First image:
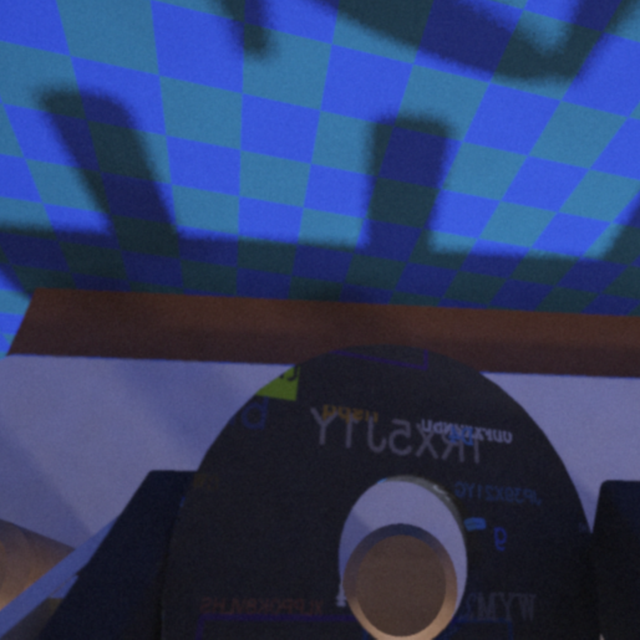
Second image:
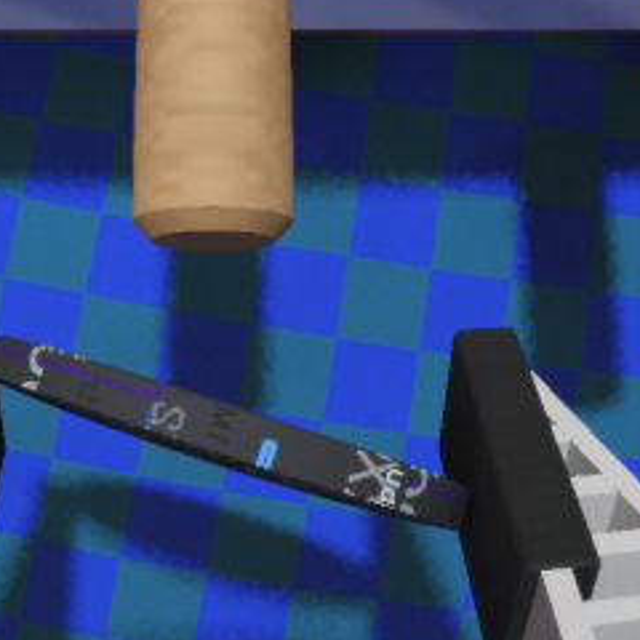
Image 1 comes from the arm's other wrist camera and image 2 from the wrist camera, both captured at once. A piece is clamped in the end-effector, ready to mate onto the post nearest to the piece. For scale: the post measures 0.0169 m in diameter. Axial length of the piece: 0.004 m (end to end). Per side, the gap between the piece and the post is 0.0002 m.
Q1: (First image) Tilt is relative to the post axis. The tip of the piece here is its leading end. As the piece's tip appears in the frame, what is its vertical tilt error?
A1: Tip tilted up
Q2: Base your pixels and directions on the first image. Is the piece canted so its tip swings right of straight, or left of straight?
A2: Left
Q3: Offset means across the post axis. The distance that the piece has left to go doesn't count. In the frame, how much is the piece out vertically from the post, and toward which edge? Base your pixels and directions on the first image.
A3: 1 mm, toward the top edge
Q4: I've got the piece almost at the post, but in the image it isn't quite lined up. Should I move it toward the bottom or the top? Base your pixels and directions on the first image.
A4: bottom
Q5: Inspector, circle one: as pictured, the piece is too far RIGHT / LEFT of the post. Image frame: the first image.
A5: Left
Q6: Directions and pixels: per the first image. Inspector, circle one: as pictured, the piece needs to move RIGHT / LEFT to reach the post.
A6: Right
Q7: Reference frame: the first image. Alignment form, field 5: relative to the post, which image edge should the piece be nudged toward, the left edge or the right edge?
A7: Right edge
